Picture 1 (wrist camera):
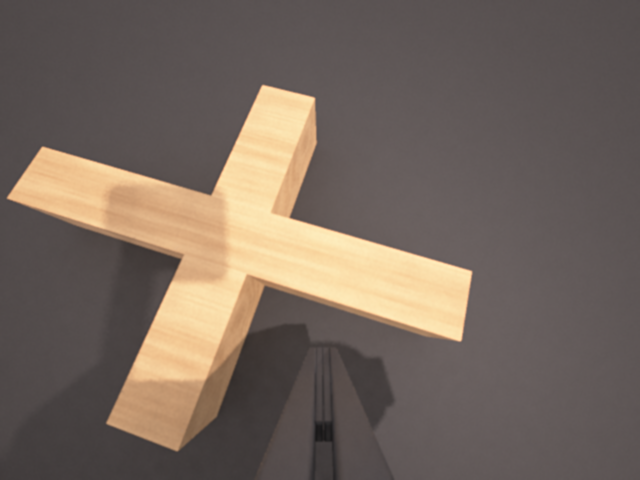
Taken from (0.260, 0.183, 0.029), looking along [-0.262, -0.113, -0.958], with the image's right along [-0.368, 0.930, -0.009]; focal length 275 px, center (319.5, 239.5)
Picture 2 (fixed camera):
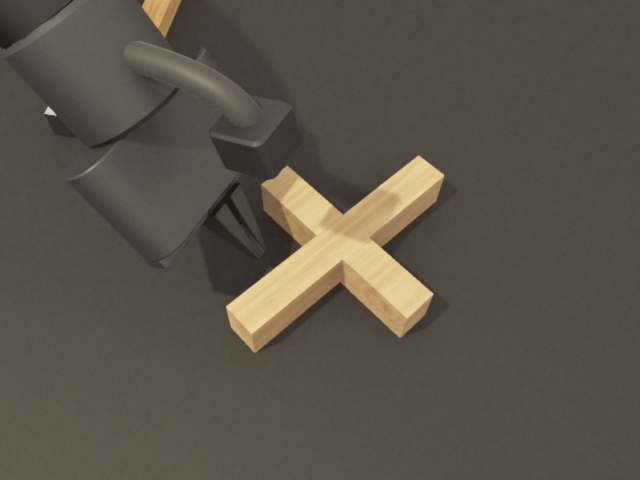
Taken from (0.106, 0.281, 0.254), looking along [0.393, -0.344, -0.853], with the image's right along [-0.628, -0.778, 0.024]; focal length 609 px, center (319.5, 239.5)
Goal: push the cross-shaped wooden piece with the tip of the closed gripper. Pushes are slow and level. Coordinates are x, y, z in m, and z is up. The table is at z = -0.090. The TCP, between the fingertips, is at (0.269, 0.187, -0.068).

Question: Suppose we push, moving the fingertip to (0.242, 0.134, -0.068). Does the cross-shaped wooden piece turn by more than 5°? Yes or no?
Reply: No
